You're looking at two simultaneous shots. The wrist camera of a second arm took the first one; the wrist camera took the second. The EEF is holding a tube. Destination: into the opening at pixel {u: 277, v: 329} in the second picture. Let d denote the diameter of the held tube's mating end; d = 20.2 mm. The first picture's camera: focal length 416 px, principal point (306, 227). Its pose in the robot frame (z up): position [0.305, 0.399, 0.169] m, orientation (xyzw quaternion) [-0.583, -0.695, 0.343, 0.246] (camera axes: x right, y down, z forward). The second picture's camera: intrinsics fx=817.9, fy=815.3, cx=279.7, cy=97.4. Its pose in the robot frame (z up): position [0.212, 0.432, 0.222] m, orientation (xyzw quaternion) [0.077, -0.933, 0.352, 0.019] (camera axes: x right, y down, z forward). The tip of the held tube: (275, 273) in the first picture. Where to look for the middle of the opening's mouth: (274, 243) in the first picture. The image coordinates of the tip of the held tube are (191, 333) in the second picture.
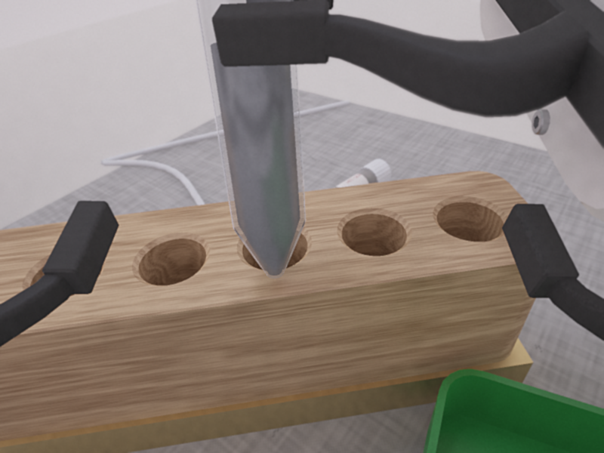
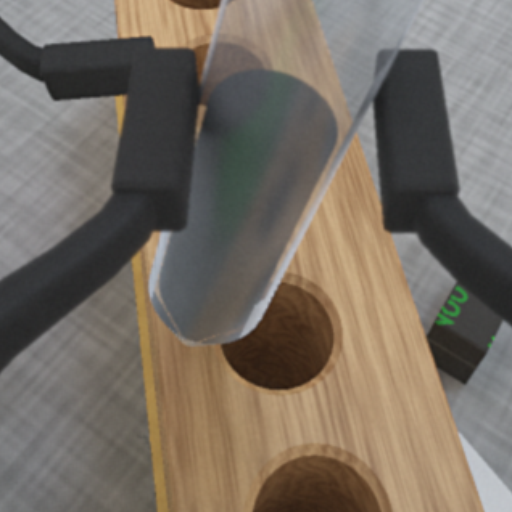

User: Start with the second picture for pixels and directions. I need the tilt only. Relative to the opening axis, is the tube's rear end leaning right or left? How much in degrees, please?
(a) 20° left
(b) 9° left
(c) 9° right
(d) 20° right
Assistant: c

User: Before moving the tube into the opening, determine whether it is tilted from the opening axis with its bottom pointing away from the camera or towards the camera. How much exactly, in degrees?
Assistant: towards, 1°

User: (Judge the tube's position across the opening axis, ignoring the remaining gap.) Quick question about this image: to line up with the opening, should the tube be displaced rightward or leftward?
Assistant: It should be displaced rightward.

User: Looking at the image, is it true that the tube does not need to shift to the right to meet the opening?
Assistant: No

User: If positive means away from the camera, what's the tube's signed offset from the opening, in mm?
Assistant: -3.7 mm

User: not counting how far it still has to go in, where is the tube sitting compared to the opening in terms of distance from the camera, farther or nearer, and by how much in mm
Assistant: nearer, 3.7 mm
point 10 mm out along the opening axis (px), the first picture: (271, 220)
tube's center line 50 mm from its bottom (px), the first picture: (256, 104)
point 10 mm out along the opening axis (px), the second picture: (282, 305)
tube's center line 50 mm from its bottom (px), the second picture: (250, 179)
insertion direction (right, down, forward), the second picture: [-0.09, 0.65, 0.75]
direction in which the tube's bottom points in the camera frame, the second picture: [-0.24, 0.64, 0.73]
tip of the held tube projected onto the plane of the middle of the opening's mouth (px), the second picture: (191, 339)
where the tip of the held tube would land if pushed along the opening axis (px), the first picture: (276, 279)
